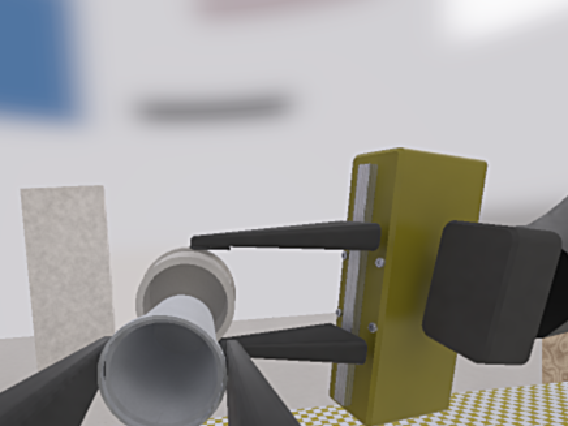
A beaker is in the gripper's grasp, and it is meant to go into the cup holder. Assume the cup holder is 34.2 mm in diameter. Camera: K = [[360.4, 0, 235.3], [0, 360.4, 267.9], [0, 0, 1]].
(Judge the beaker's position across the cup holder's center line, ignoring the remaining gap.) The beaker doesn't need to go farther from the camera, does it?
No, it doesn't.
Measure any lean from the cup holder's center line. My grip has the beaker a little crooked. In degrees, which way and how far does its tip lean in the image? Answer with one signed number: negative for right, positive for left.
-2°
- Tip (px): (182, 325)
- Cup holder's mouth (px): (185, 305)
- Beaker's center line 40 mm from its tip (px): (164, 373)
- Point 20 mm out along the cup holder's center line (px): (181, 320)
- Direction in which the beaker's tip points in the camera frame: [-0.03, -0.16, 0.99]
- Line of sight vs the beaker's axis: 19°
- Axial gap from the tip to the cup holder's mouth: 10.8 mm
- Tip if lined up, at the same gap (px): (183, 313)
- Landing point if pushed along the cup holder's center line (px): (184, 317)
